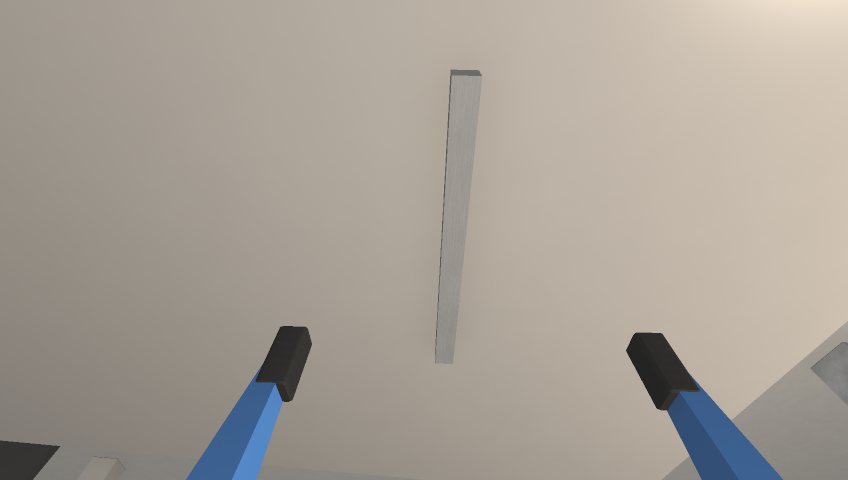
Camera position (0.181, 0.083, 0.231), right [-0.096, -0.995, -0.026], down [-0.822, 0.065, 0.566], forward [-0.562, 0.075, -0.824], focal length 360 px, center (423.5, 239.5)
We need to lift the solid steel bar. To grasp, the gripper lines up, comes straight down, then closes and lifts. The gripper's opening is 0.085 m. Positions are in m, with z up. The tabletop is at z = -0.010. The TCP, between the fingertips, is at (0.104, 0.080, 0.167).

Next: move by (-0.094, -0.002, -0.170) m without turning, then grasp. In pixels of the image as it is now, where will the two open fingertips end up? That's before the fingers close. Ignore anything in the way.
(405, 248) and (511, 249)

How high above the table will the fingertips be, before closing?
0.007 m

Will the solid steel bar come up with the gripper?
Yes.

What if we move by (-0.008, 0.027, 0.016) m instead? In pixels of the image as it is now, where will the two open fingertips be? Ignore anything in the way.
(197, 410) and (536, 418)

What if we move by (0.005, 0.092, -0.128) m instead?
(216, 161) and (364, 162)

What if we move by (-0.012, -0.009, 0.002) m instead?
(351, 366) and (655, 372)

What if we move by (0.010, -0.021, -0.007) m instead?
(384, 287) and (710, 292)

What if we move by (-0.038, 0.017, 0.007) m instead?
(285, 433) and (555, 440)

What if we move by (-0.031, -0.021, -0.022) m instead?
(408, 343) and (643, 347)
